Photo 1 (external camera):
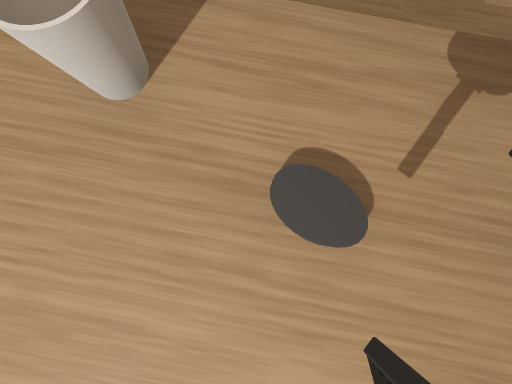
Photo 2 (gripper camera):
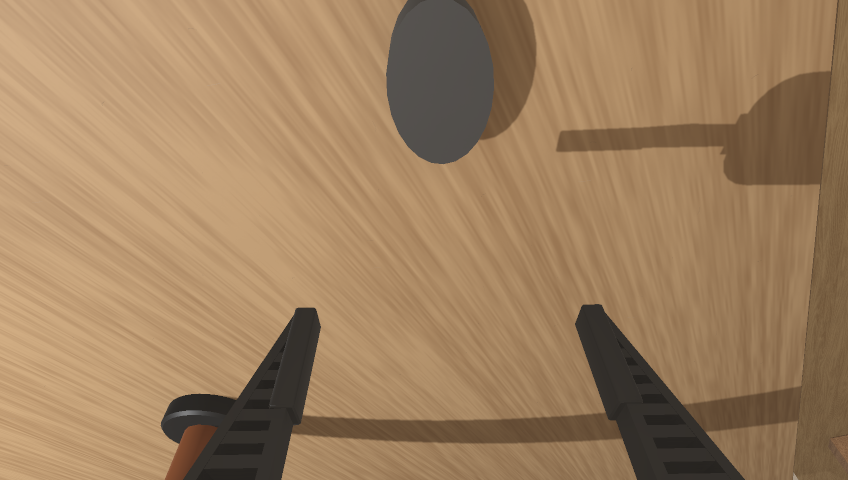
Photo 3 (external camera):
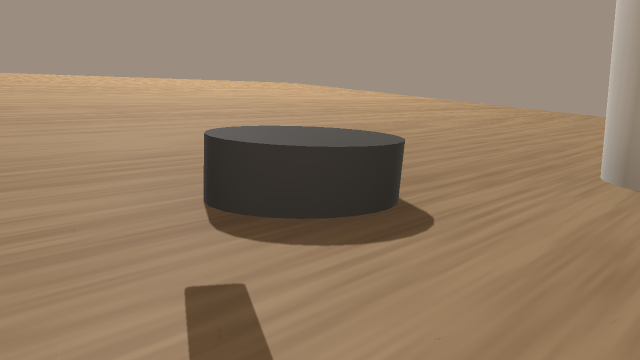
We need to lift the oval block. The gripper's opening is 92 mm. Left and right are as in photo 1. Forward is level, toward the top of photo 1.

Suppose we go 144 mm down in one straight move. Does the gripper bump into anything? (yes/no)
yes
